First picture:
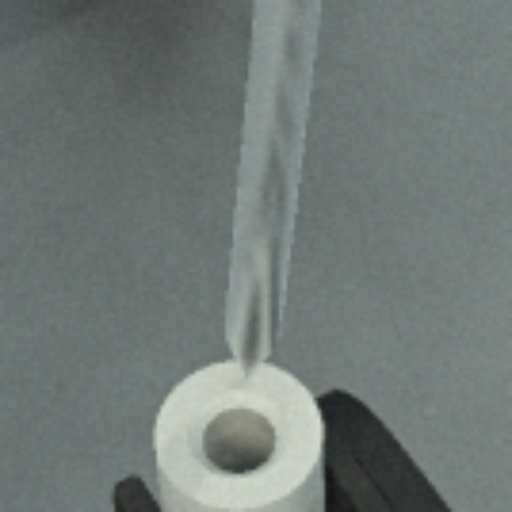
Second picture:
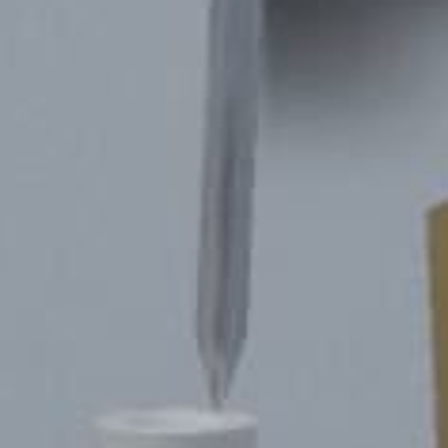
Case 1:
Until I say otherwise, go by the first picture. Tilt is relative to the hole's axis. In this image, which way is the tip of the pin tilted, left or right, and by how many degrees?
Left, 4.9 degrees
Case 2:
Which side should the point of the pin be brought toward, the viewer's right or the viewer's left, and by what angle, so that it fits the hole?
The viewer's right, 4.9°
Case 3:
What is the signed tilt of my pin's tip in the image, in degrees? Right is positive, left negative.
-4.9°
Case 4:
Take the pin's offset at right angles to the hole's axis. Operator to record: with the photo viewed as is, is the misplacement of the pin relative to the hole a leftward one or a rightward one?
Rightward
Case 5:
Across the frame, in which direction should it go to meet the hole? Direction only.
left
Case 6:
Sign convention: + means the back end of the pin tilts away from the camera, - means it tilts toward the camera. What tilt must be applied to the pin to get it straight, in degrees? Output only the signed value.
+2.6
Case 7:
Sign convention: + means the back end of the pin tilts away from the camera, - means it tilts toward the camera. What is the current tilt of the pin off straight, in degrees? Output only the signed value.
-2.6
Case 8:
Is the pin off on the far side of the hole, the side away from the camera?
Yes
